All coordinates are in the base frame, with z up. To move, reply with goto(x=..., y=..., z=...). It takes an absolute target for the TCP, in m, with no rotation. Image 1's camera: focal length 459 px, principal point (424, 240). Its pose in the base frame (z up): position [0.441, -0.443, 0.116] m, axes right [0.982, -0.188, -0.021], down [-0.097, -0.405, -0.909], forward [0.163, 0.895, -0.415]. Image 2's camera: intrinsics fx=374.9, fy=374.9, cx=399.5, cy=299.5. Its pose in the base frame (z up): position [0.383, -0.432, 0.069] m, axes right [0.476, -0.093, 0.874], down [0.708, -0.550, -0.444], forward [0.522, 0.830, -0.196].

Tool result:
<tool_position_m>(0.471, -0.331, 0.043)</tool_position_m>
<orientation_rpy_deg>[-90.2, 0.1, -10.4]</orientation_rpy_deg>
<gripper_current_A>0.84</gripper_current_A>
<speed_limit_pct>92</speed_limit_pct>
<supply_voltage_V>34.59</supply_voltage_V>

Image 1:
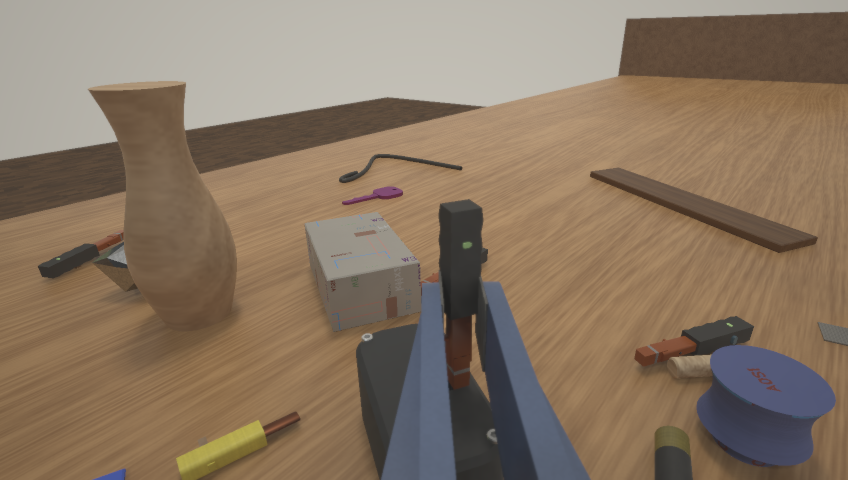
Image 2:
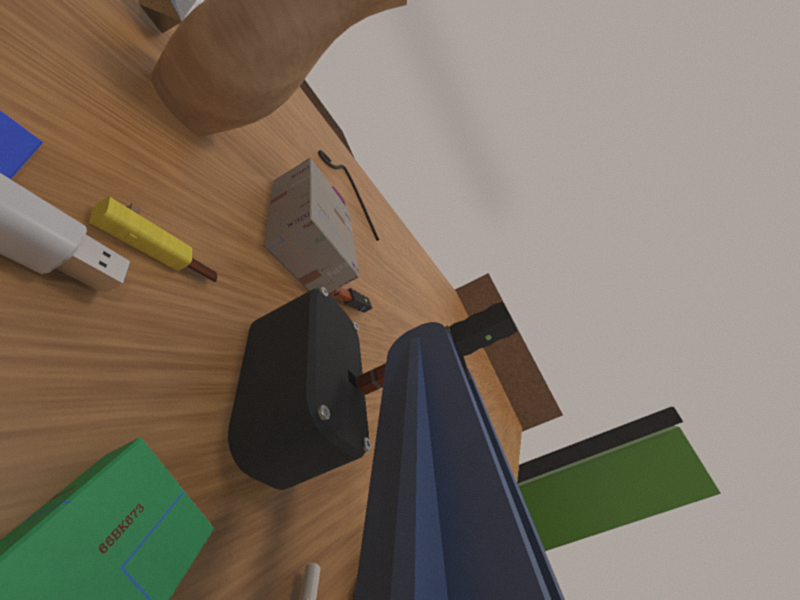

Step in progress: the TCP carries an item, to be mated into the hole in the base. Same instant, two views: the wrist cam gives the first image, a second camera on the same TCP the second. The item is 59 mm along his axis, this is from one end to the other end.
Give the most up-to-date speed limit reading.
92%
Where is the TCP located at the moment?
(0.471, -0.331, 0.043)
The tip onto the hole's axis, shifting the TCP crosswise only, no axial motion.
goto(x=0.467, y=-0.329, z=0.043)
